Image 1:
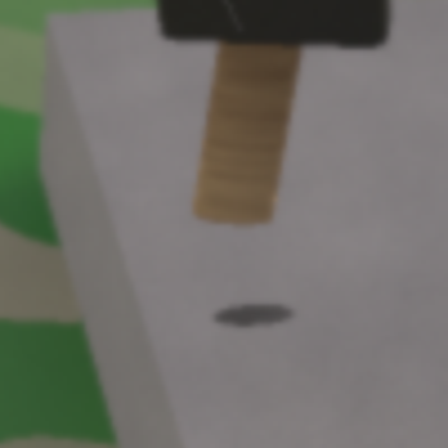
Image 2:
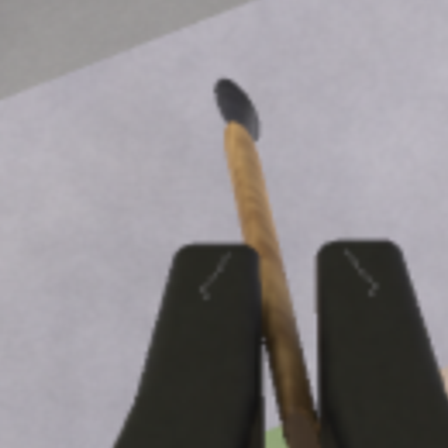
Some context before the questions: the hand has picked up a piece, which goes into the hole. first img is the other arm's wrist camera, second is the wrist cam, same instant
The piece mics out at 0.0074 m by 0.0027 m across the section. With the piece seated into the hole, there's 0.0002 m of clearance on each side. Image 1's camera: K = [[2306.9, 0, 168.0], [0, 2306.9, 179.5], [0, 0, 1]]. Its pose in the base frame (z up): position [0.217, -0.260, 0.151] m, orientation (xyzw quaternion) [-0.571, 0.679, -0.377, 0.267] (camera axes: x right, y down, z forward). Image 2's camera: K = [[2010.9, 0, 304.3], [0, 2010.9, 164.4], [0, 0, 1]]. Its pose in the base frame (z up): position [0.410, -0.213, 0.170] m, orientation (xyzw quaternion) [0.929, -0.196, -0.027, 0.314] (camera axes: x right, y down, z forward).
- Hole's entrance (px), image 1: [253, 315]
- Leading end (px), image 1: [232, 218]
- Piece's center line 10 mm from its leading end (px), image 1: [248, 121]
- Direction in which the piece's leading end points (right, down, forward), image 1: [-0.13, 0.85, 0.51]
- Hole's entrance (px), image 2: [237, 110]
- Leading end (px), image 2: [241, 152]
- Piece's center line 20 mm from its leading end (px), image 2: [275, 311]
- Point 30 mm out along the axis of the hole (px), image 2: [255, 329]
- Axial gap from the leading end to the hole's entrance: 10.4 mm
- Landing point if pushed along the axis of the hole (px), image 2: [236, 84]
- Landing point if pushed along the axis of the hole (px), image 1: [222, 310]
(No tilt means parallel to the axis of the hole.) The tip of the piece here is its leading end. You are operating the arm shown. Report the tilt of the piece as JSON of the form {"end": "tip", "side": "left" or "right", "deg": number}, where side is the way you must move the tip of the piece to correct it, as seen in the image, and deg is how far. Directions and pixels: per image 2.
{"end": "tip", "side": "right", "deg": 5}
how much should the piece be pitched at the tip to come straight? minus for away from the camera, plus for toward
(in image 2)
-3°
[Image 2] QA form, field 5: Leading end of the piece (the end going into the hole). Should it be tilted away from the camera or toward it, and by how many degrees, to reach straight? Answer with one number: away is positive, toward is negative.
3°
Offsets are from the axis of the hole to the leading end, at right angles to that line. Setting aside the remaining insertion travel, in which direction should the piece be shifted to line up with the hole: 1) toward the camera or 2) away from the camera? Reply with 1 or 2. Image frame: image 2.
2
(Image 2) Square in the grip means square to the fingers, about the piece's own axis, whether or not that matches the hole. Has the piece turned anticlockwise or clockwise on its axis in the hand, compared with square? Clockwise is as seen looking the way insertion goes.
Anticlockwise
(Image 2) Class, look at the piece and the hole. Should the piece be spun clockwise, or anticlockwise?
anticlockwise
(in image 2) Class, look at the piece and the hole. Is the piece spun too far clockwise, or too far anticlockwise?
clockwise
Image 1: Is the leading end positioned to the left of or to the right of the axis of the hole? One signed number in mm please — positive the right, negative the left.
-2.9
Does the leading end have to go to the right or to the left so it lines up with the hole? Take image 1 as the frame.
Right
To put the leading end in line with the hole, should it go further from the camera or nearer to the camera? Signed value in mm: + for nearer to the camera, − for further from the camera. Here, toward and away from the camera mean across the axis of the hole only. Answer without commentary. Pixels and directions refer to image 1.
+0.2
